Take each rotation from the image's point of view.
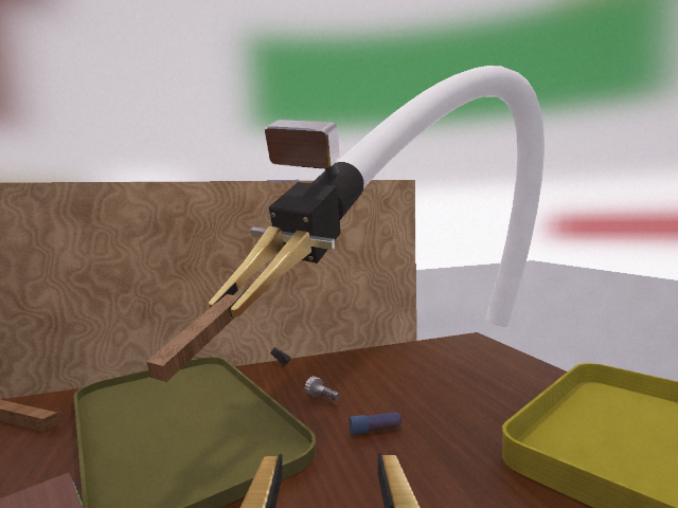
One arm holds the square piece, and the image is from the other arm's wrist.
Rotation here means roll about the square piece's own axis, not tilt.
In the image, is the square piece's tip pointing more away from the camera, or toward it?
Toward
